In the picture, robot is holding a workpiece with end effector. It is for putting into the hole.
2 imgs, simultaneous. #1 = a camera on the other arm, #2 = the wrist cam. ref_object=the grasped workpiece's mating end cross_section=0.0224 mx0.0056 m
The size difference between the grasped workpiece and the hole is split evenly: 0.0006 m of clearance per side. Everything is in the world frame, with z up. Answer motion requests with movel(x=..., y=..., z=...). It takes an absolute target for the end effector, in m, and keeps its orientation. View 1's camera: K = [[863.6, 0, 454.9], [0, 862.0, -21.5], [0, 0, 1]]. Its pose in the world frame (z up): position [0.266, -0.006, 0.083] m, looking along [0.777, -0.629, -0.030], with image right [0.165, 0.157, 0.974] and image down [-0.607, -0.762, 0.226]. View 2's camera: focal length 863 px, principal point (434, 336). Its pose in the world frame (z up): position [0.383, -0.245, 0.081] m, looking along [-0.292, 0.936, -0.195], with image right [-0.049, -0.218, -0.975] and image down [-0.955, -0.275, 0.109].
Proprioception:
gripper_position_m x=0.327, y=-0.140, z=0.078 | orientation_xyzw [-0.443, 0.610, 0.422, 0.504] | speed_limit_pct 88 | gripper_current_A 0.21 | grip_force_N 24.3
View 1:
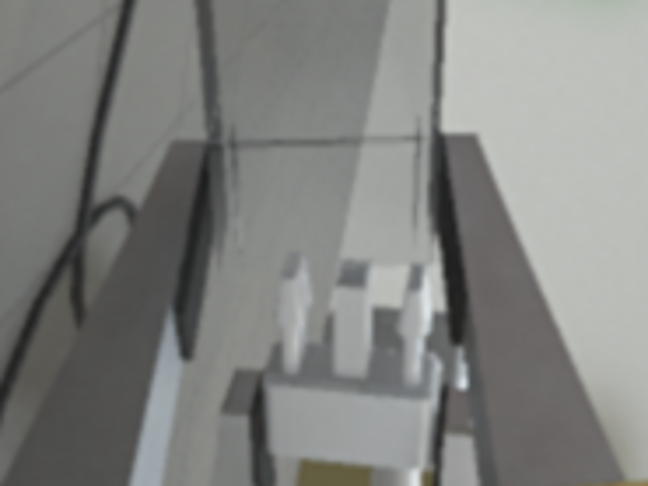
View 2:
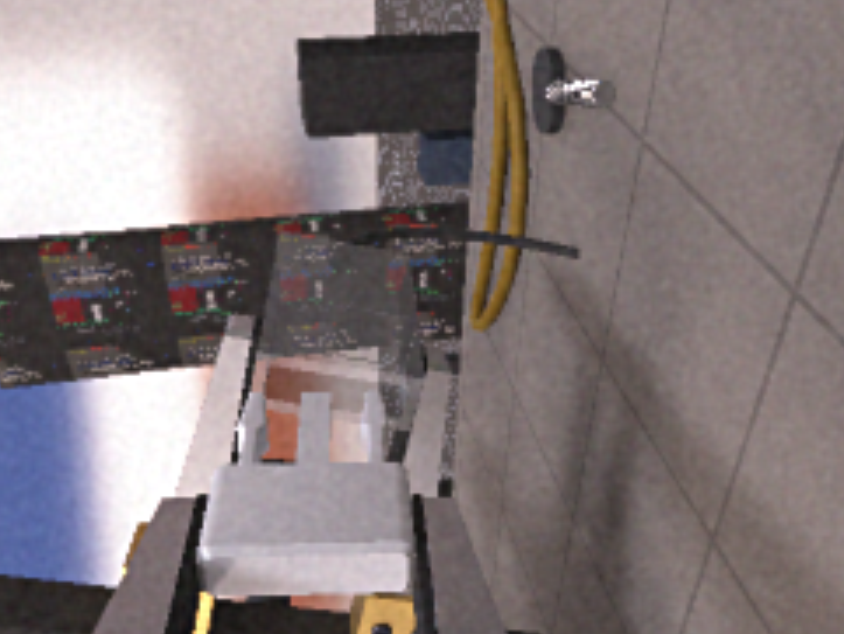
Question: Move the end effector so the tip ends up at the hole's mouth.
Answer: movel(x=0.326, y=-0.132, z=0.074)

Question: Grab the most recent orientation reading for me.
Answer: [-0.443, 0.610, 0.422, 0.504]
